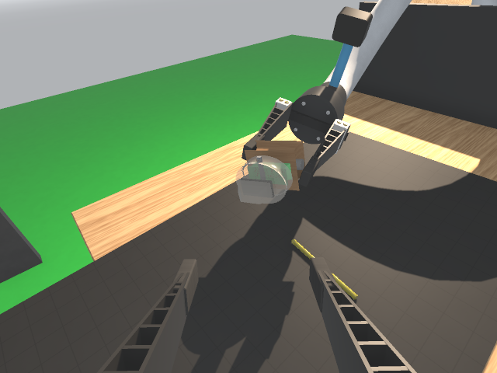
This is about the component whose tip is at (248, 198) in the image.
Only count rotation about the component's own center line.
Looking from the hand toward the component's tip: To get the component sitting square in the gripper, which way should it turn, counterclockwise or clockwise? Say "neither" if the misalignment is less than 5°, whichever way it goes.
counterclockwise

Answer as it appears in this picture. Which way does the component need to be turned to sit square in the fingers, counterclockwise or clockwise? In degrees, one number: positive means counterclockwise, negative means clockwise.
-22.9

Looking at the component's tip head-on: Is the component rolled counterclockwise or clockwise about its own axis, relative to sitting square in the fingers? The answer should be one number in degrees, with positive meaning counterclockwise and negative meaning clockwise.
22.9
